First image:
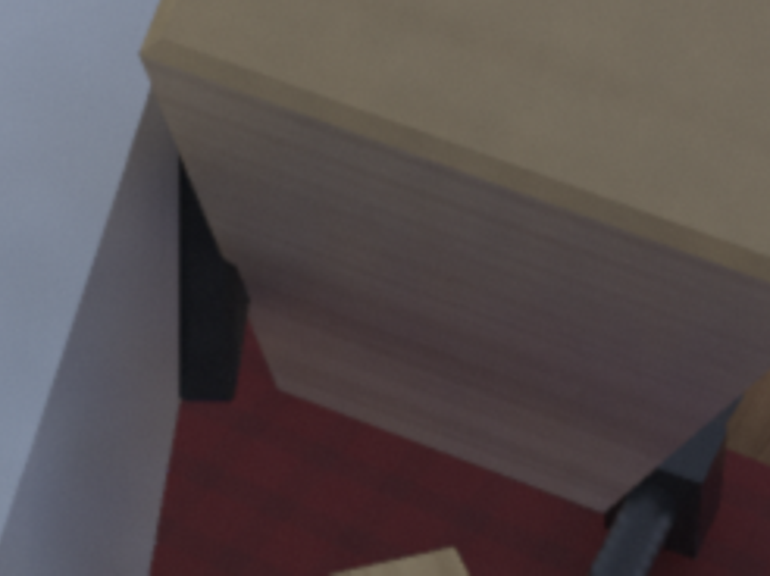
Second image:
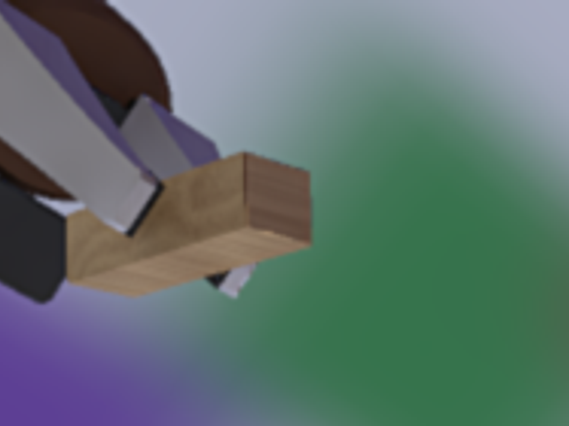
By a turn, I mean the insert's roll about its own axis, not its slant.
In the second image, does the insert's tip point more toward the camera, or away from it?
toward

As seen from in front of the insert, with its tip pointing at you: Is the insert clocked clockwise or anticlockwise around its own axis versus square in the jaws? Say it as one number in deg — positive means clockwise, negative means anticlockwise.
-18
